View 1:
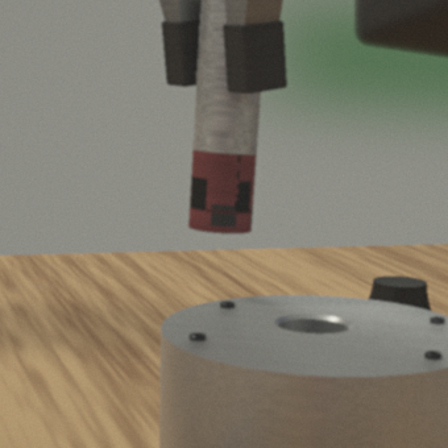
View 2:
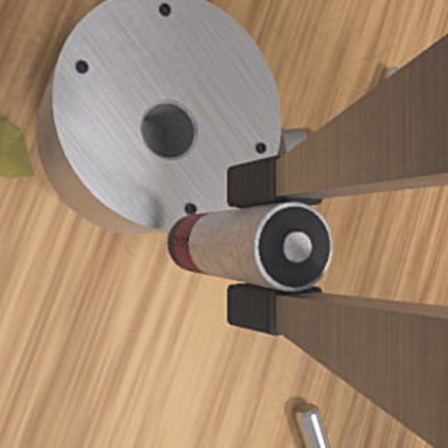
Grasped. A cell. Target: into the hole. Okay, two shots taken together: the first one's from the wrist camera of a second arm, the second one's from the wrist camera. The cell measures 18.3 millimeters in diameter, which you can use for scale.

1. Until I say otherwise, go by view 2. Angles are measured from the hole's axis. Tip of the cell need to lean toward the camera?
Yes
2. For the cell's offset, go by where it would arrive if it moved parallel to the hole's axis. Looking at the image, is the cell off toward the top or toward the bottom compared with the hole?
It's off toward the bottom of the image.
